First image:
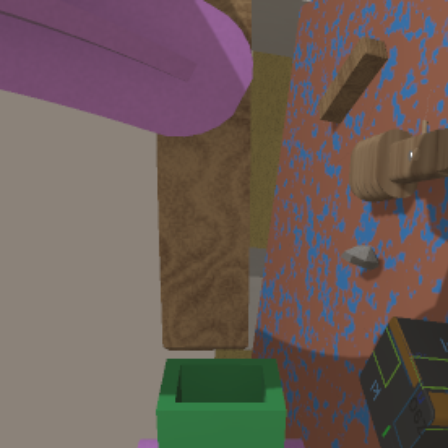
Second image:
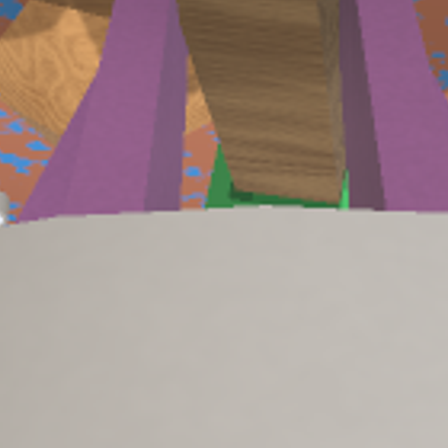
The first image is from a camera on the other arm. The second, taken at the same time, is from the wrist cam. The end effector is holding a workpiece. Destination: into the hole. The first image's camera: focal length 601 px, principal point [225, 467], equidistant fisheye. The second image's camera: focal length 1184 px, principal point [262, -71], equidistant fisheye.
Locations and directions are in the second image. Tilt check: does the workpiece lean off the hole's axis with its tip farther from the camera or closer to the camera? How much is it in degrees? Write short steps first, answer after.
Tip at [296, 151]
30 mm back along its center line: [278, 57]
If it were straight, that would be at [291, 57]
The difference has a component of 1.3 px farther from the camera
At about 7.81 px/mm, that's 1.3 / 7.81 = 0.2 mm
Its back end leans asin(0.2 / 30) = 0° that way
So: 0°
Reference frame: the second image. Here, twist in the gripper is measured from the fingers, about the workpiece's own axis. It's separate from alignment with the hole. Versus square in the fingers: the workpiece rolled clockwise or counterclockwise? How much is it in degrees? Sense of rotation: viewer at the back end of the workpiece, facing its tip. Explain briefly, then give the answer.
Across its tip, its midline runs from [252, 146] to [340, 157]
Square in the fingers, that would run from [252, 153] to [340, 149]
So it's rolled about 10° clockwise
So: Clockwise, 10°
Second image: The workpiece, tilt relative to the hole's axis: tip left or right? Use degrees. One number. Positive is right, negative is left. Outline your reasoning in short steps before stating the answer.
Tip at [296, 151]
30 mm back along its center line: [278, 57]
If it were straight, that would be at [291, 57]
The difference has a component of 13.2 px left
At about 8.69 px/mm, that's 13.2 / 8.69 = 1.5 mm
Its back end leans asin(1.5 / 30) = 3° that way, so its tip points right
So: +3
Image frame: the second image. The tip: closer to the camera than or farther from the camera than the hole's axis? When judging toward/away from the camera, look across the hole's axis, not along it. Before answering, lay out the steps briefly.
The second image: tip at [296, 151], hole at [292, 156]
The first image: tip at [206, 338], hole at [221, 382]
Let g be the gap along the axis, d the offset away from the second image's camera, and s the offset to the right in the second image
s ≈ 0.5 mm
In the second image it looks 0.6 mm out along the axis: 0.36 g + 0.93 d = 0.6
In the first image it looks 7.8 mm out along the axis: 0.9 g + 0.09 d - 0.42 s = 7.8
Solving: g = 9.2 mm, d = -2.9 mm
So: Closer
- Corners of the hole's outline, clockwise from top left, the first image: [180, 364], [262, 365], [267, 402], [174, 402]
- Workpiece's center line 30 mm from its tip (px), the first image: [204, 168]
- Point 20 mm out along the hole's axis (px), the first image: [221, 278]
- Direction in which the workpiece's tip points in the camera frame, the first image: [0.00, 0.86, 0.51]
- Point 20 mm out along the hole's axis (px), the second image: [289, 101]
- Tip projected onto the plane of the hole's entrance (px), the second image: [297, 174]
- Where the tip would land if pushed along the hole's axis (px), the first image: [206, 384]
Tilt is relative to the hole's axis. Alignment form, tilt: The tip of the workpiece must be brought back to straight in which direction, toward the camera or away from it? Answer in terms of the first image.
The tip must be brought back 3° away from the camera.
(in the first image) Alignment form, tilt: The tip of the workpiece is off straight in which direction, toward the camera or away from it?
The tip is off straight by 3° toward the camera.
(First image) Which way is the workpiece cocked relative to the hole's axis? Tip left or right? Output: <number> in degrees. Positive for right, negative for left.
0
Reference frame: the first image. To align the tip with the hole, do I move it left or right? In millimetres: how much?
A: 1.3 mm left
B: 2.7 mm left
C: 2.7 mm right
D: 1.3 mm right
C
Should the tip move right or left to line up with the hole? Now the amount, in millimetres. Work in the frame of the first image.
Right, 2.7 mm
